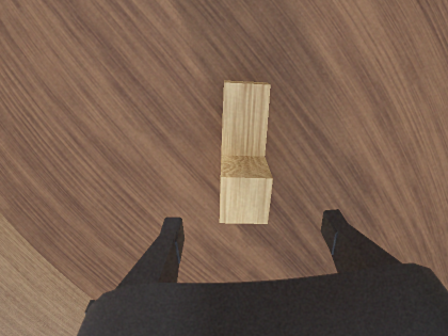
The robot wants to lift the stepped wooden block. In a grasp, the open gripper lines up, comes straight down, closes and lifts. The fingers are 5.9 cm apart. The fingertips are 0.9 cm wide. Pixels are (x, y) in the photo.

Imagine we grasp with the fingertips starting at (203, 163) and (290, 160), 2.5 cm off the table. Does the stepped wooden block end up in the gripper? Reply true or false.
true
